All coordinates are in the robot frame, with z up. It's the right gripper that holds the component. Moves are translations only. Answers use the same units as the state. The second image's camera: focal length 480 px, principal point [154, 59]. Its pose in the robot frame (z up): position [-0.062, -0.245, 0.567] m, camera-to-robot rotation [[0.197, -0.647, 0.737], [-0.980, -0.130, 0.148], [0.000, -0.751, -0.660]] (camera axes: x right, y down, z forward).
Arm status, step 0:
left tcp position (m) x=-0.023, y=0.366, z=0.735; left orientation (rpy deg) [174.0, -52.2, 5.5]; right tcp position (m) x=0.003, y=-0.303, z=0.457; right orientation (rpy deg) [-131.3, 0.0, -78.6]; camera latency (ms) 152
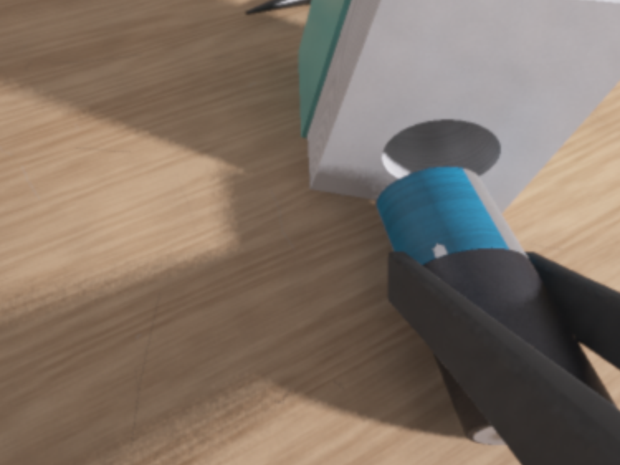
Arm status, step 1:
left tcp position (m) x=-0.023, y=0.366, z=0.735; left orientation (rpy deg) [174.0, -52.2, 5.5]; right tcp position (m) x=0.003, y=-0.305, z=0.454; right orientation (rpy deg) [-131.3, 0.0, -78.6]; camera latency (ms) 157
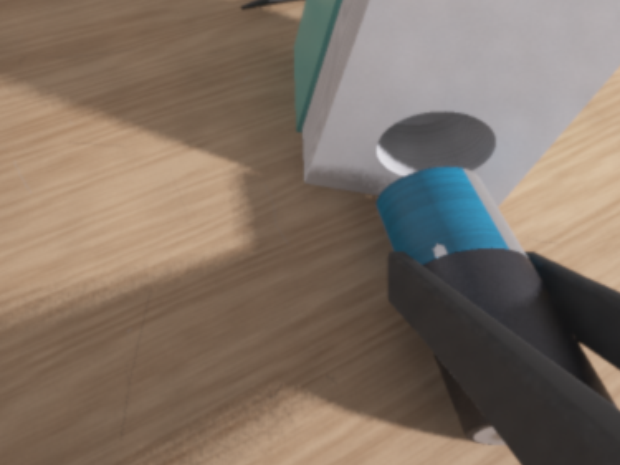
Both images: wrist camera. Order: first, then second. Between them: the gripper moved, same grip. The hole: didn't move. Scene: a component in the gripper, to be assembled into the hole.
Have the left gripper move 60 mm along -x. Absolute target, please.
x=-0.083, y=0.366, z=0.735
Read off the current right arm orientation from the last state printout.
[-131.3, 0.0, -78.6]
